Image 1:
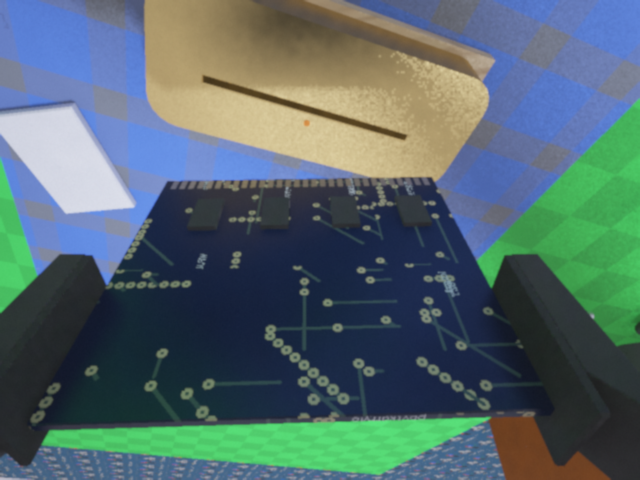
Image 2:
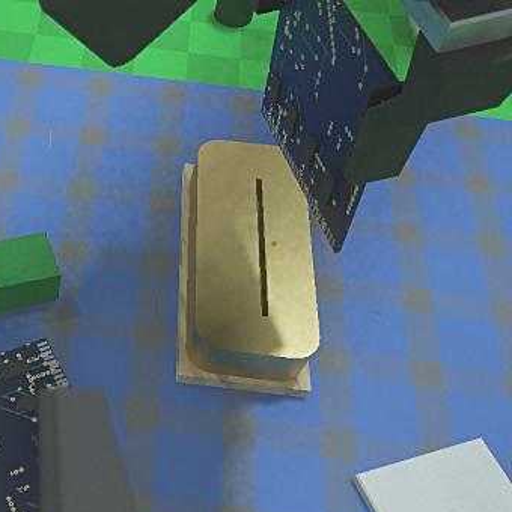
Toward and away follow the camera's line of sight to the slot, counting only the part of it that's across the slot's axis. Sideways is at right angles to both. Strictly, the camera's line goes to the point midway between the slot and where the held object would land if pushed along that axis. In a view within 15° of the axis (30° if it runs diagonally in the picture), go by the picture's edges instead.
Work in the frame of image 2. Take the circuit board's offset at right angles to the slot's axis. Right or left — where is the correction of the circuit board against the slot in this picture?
Left

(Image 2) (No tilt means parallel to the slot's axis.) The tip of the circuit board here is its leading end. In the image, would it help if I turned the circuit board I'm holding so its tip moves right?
No

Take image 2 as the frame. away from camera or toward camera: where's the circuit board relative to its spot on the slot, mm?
toward camera, 1.2 mm

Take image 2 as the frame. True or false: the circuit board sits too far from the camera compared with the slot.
False

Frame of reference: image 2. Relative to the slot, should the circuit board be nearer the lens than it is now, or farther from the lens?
Farther

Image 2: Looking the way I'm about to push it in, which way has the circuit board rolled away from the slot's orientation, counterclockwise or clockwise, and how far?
Counterclockwise, 17°.

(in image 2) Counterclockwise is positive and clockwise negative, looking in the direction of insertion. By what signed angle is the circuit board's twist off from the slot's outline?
+17°
